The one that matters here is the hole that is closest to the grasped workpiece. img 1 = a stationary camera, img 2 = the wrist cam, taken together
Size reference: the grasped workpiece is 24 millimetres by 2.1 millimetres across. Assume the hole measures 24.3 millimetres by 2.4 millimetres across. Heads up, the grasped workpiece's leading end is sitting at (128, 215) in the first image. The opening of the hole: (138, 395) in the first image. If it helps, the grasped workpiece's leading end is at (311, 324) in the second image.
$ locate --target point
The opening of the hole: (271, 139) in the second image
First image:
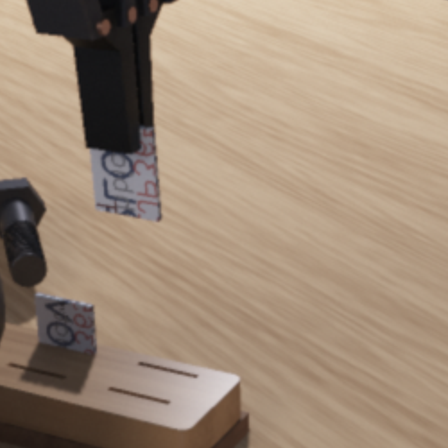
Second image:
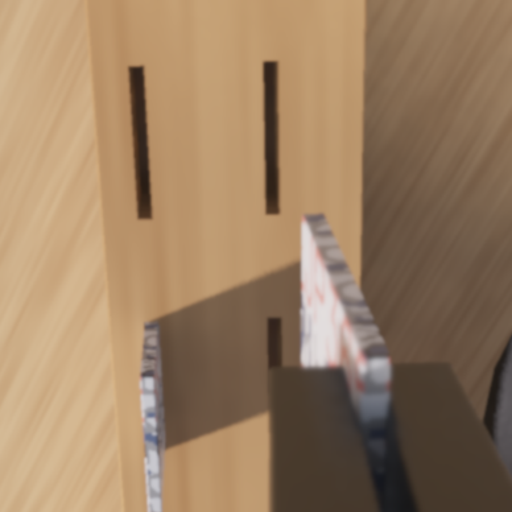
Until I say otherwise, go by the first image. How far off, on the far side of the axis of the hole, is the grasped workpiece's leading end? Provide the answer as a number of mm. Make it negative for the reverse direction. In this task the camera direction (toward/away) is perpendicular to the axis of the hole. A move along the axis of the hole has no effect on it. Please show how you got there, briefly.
The first image: leading end at (128, 215), hole at (138, 395)
The second image: leading end at (311, 324), hole at (271, 139)
Let g be the gap along the axis, d the offset away from the first image's camera, and s the offset to the right in the first image
s ≈ -0.1 mm
In the first image it looks 58.6 mm out along the axis: 0.87 g + 0.49 d = 58.6
In the second image it looks 0.0 mm across the axis (right is positive): -0.93 d - 0.36 s = 0.0
Solving: g = 67.3 mm, d = 0.0 mm
Answer: 0.0
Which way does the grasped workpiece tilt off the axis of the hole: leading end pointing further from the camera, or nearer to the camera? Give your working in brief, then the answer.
Leading end at (128, 215)
20 mm back along its center line: (123, 158)
If it were straight, that would be at (125, 157)
The difference has a component of 1.0 px nearer to the camera
At about 1.11 px/mm, that's 1.0 / 1.11 = 0.9 mm
Its back end leans asin(0.9 / 20) = 3° that way, so its leading end points further from the camera
Answer: Further
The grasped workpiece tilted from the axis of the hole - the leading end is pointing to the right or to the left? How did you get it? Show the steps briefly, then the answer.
Leading end at (128, 215)
20 mm back along its center line: (123, 158)
If it were straight, that would be at (125, 157)
The difference has a component of 1.9 px to the left
At about 3.15 px/mm, that's 1.9 / 3.15 = 0.6 mm
Its back end leans asin(0.6 / 20) = 2° that way, so its leading end points to the right
Answer: Right
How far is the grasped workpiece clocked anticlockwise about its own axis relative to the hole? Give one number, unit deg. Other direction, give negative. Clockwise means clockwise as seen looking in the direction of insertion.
-1
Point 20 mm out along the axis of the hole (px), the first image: (136, 344)
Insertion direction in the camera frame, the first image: [0.00, 0.91, 0.42]
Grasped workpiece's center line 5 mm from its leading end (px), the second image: (319, 345)
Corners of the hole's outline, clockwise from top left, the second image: (262, 61), (278, 60), (280, 214), (265, 215)
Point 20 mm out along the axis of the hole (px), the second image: (280, 180)
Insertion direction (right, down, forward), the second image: [-0.01, -0.39, 0.92]
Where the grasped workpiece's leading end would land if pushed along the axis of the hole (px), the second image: (271, 140)
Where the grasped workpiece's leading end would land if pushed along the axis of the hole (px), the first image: (138, 395)
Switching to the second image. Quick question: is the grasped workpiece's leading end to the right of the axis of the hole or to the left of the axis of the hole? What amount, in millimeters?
0.0 mm
